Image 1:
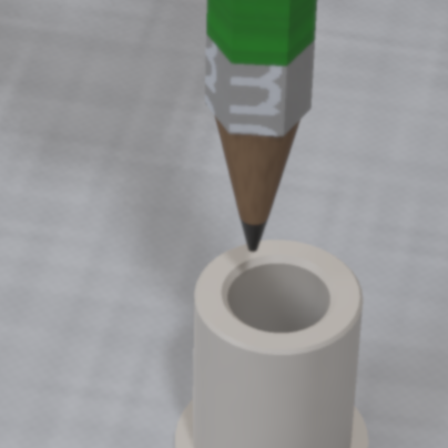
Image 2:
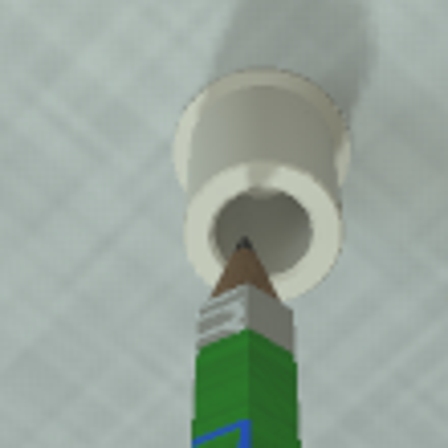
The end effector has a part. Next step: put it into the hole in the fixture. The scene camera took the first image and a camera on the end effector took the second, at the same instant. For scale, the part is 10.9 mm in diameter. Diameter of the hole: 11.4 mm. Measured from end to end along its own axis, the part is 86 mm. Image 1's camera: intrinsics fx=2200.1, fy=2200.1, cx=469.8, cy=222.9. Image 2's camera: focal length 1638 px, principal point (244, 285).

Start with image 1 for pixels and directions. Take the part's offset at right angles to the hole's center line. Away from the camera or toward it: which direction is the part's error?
Away from the camera.
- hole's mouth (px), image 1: (279, 293)
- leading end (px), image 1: (252, 248)
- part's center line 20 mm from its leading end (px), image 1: (258, 103)
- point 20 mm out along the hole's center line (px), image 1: (286, 152)
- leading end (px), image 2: (244, 241)
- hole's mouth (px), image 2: (263, 235)
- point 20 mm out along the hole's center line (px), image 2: (265, 322)
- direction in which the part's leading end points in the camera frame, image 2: [0.00, -0.48, 0.88]
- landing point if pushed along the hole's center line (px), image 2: (244, 218)
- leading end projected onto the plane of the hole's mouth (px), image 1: (251, 288)
